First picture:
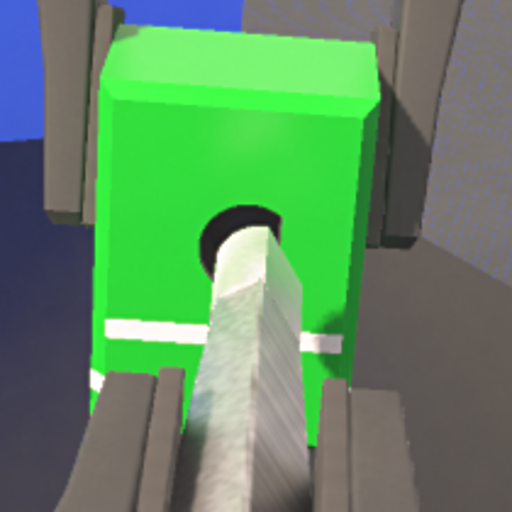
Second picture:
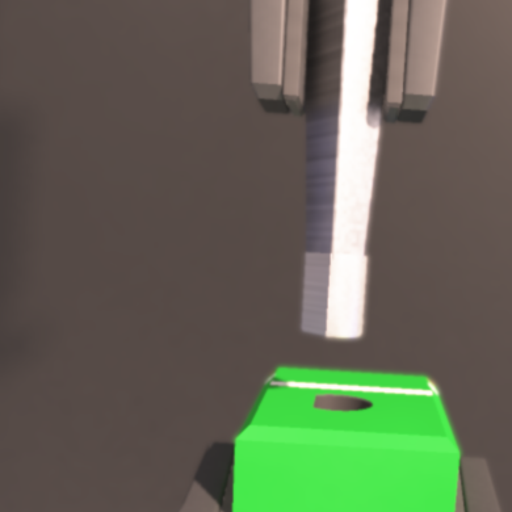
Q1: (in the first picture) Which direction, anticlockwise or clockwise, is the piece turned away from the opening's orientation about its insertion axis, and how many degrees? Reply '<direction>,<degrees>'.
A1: anticlockwise,31

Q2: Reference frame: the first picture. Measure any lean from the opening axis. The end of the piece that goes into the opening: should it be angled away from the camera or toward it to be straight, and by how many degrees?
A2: Away from the camera, 4°

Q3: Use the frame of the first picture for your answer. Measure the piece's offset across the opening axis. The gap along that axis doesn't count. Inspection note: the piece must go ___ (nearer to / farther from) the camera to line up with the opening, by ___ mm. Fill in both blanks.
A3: Farther from, 3 mm

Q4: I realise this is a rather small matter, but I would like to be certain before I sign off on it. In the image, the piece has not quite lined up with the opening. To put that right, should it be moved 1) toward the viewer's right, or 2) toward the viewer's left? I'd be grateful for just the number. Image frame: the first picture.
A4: 2

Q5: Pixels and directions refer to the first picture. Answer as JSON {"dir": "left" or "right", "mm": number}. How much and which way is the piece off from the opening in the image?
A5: {"dir": "right", "mm": 1}
